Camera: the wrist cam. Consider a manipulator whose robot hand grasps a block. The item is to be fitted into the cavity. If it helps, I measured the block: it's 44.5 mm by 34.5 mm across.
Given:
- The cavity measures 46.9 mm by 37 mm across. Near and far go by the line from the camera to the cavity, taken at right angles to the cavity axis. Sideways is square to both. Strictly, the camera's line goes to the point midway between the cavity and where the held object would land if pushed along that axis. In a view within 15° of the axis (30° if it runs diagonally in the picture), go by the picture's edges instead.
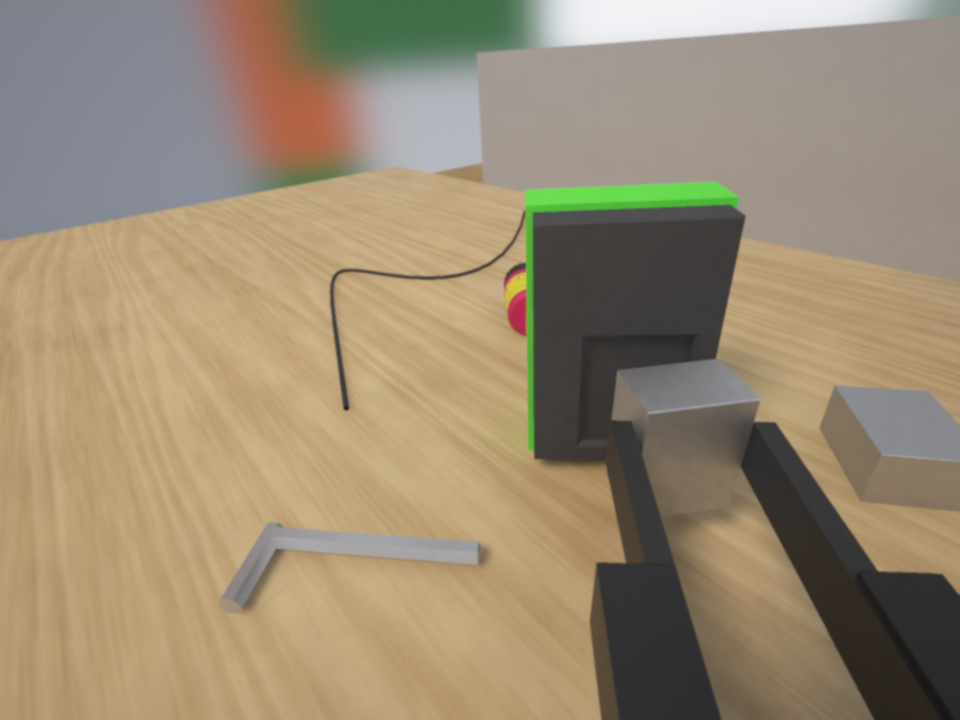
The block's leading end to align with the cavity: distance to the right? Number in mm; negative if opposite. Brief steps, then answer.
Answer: Leading end at (658, 418), cavity at (634, 394)
Gap along the axis ≈ 15.4 mm
Pushed straight in, it lands at (649, 393)
Its miss has a component of 13.9 px to the right
Scale that way ≈ 2.77 px/mm
Offset = 13.9 / 2.77 = 5.0 mm
=> -5.0

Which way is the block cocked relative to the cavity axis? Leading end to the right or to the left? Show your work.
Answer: Leading end at (658, 418)
20 mm back along its center line: (686, 456)
If it were straight, that would be at (673, 457)
The difference has a component of 12.8 px to the right
At about 3.33 px/mm, that's 12.8 / 3.33 = 3.8 mm
Its back end leans asin(3.8 / 20) = 11° that way, so its leading end points to the left
=> Left
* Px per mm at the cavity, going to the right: 2.8
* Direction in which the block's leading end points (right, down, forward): [-0.14, -0.51, 0.85]
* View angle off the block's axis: 46°
